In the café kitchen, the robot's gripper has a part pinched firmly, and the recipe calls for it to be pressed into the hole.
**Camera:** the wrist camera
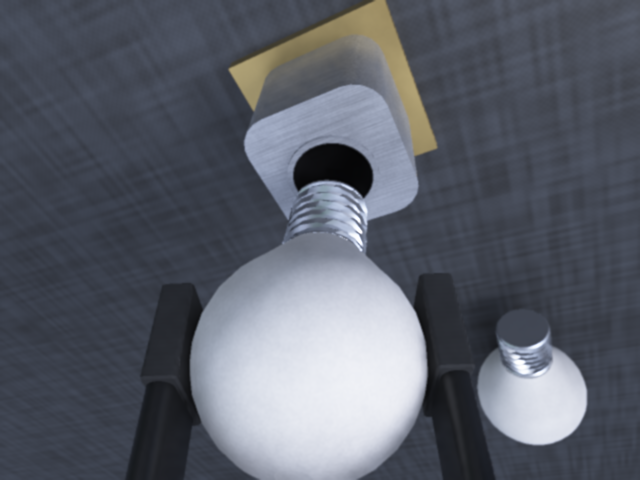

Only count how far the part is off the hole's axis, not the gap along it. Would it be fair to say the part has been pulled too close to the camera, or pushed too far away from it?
pushed
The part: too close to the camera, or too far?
Too far
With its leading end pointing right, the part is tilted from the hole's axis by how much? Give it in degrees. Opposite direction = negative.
+2
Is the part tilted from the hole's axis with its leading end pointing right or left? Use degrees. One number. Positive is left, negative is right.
-2
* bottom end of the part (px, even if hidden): [329, 209]
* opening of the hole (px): [333, 178]
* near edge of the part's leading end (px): [331, 181]
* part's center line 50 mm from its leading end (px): [313, 330]
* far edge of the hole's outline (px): [330, 209]
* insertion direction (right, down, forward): [0.06, -0.67, 0.74]
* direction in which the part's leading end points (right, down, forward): [0.10, -0.67, 0.73]
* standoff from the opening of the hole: 9.5 mm
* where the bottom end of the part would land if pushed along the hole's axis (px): [330, 192]
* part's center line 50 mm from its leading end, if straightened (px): [320, 329]
